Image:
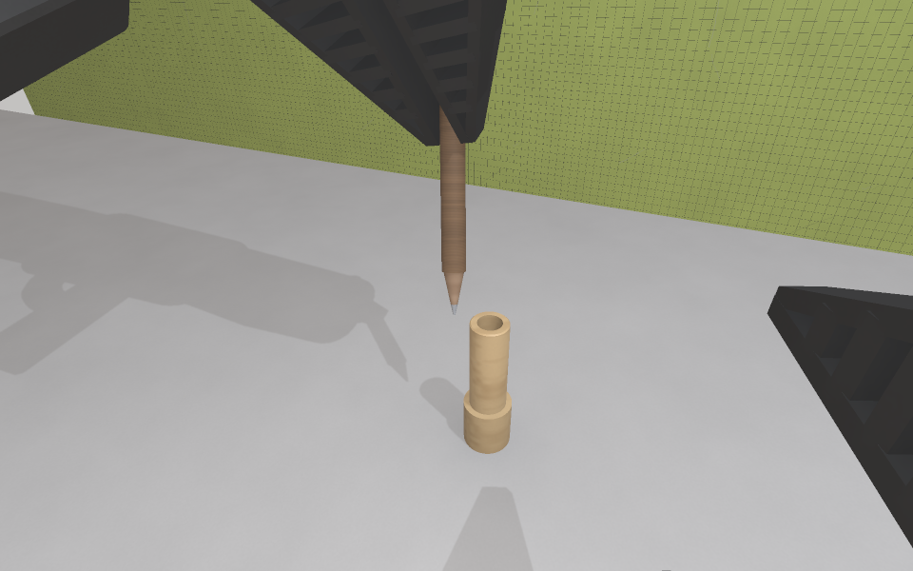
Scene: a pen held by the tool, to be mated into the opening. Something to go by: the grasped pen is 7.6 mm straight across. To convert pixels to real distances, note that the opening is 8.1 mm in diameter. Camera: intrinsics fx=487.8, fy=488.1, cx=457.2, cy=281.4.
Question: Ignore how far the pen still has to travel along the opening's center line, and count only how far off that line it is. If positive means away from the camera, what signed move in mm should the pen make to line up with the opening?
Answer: -3.7 mm
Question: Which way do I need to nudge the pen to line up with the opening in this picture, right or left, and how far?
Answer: Right, 11.2 mm
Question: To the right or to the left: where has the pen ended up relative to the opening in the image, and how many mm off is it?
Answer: To the left, 11.2 mm
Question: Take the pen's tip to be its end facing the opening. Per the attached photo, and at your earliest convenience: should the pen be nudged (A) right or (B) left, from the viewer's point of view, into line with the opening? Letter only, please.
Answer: A
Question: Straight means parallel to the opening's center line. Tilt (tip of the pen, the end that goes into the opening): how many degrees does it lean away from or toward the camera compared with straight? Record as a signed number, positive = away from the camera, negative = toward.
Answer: -21°
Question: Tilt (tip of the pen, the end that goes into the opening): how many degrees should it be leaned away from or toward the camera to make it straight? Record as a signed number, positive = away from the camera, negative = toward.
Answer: 21°
